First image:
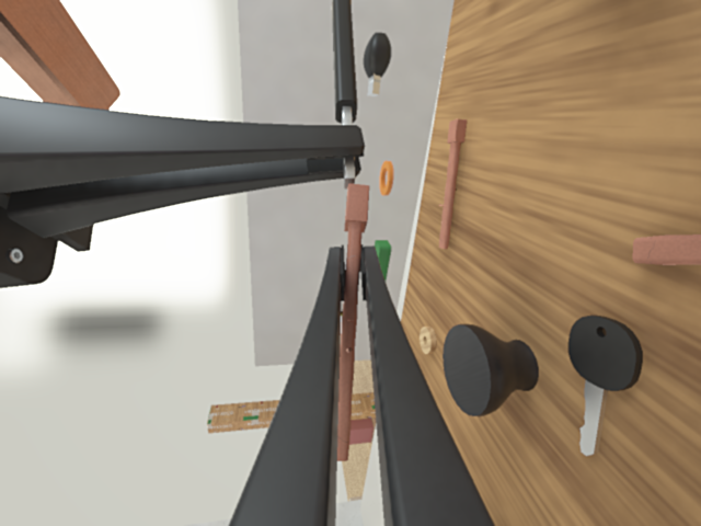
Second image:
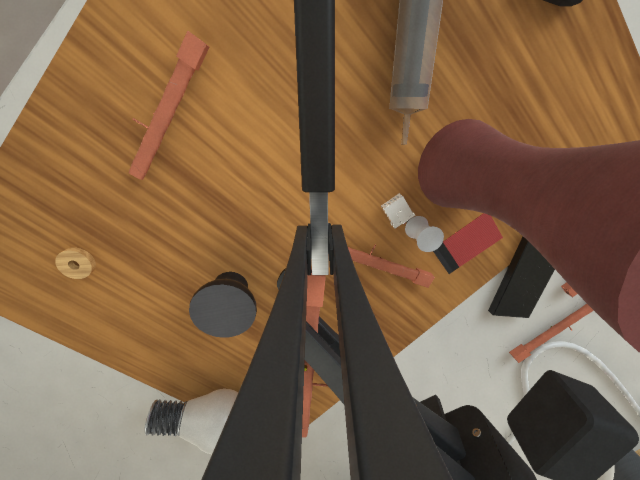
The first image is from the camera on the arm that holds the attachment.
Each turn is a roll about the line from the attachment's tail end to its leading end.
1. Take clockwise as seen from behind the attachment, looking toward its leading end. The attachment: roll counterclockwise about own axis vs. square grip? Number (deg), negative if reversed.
-5

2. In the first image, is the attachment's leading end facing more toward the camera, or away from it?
away

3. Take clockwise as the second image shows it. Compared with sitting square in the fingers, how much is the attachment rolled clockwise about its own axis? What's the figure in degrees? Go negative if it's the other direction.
-5
